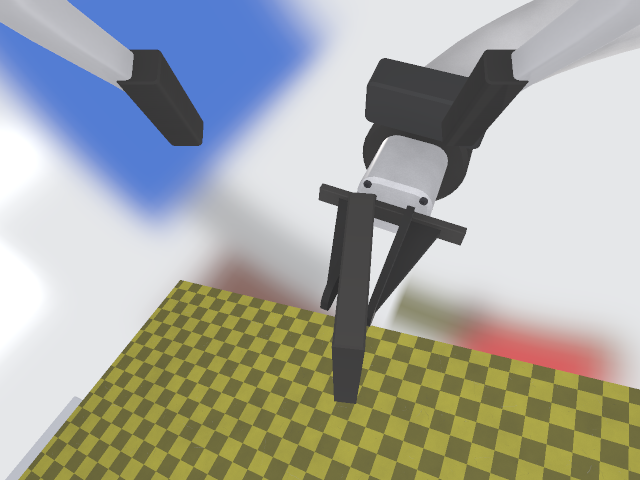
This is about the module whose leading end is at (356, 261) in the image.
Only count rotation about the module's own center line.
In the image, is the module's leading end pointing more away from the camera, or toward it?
Toward
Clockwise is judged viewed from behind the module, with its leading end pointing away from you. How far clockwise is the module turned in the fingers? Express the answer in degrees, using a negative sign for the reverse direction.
15
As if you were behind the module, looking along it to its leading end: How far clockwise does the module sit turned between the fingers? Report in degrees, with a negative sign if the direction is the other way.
15
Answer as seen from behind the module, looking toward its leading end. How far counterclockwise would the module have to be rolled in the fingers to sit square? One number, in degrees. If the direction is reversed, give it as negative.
15
